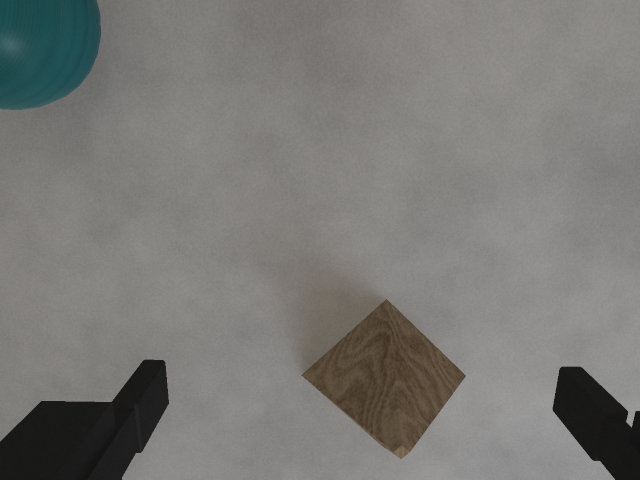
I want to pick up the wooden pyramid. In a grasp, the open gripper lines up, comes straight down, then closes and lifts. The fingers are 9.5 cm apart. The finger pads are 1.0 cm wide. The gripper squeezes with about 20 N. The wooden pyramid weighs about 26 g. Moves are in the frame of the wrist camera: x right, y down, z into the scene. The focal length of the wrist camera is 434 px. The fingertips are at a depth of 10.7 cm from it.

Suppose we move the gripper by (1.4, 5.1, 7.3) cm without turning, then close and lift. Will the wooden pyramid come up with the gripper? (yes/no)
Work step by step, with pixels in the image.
Open fingertips: (264, 447) and (493, 451)
Their height above the table: 1.6 cm
Way in: clear.
The fingers overlap it by 0.6 cm from their tips.
They meet a corner or a slope.
That's too steep for friction to hold.
Answer: no

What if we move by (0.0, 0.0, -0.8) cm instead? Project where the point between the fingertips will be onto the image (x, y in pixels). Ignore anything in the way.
(364, 397)

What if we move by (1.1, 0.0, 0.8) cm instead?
(400, 373)

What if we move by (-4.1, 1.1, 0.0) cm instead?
(194, 429)

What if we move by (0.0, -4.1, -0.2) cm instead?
(361, 218)
